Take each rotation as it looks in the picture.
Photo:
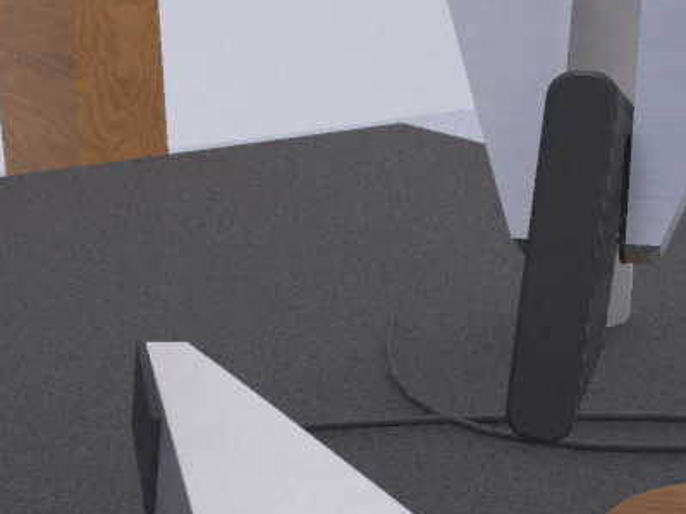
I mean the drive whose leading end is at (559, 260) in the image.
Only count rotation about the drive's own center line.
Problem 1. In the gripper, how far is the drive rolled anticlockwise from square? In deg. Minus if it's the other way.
-4
